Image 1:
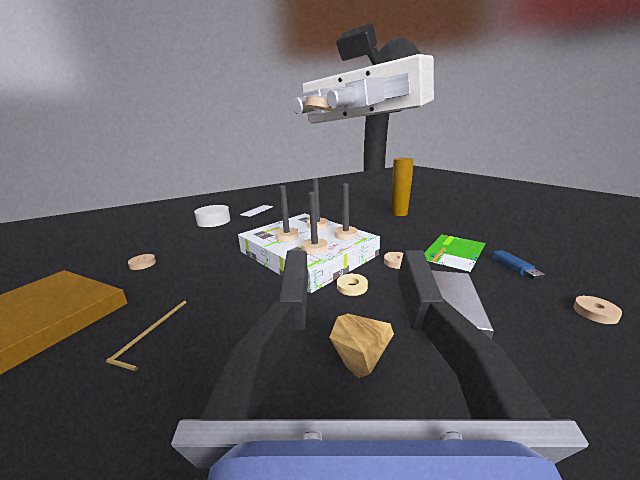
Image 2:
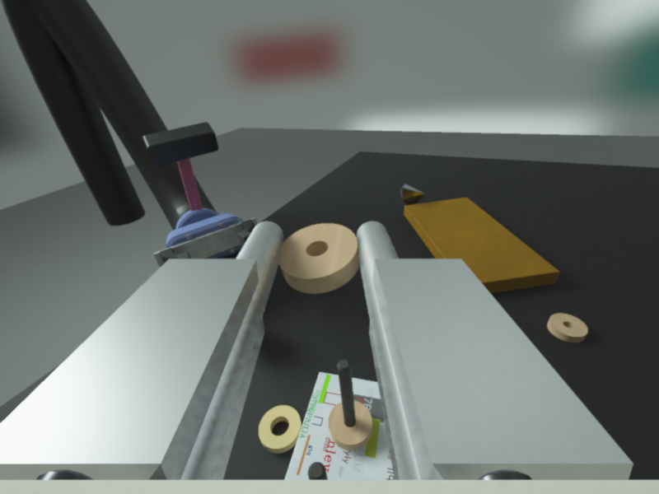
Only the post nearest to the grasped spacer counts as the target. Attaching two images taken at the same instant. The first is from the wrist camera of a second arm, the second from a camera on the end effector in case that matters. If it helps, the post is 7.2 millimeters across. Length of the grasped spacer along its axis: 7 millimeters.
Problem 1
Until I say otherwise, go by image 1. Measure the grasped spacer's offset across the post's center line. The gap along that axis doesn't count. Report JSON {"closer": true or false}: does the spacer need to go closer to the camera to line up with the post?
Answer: {"closer": true}
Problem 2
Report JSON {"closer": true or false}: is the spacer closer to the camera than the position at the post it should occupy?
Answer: {"closer": false}
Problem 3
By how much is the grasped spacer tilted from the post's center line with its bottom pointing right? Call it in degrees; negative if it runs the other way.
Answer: -10
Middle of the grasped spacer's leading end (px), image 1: (319, 108)
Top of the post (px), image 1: (311, 192)
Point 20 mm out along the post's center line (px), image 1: (310, 171)
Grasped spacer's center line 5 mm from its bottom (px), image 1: (320, 102)
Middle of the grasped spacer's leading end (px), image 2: (321, 263)
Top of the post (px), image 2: (343, 364)
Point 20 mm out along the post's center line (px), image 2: (341, 337)
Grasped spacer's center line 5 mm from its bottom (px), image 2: (318, 253)
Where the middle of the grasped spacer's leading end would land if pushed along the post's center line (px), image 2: (338, 391)
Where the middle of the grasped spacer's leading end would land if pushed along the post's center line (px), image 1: (322, 189)
